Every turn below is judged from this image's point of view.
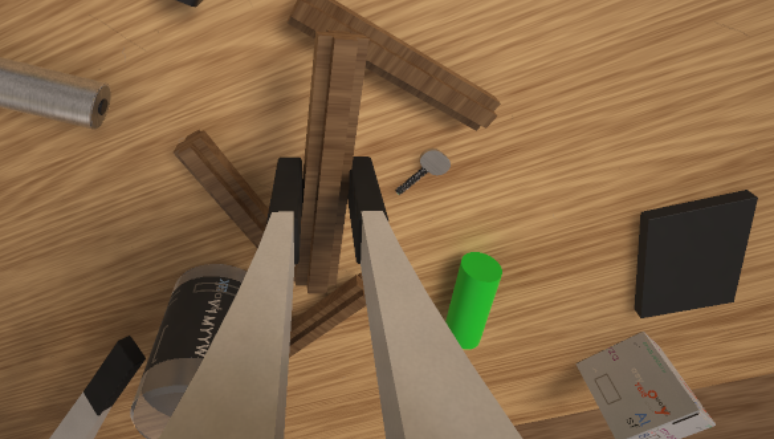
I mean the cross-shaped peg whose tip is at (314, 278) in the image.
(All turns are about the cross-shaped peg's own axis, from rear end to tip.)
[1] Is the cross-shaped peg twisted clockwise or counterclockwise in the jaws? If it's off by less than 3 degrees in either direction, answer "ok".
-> counterclockwise
